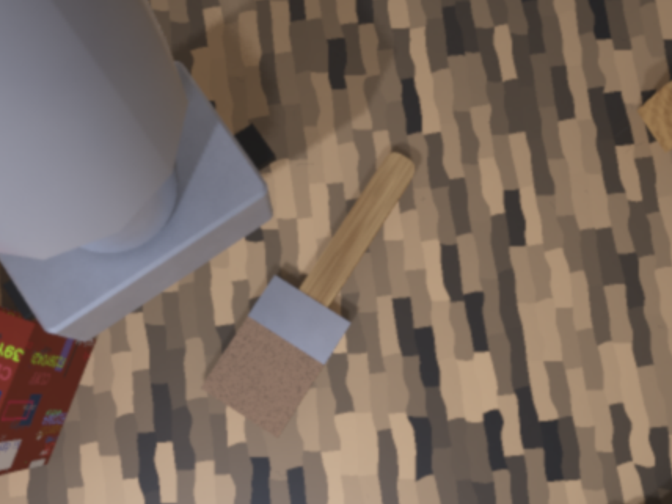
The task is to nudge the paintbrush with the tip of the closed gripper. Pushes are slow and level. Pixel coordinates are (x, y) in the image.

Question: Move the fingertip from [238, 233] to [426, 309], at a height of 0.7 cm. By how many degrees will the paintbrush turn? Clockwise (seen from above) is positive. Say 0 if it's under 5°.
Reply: 46

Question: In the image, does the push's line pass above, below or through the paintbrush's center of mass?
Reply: Above it

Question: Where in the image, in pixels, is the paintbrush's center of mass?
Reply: [308, 308]

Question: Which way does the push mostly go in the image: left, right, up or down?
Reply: right
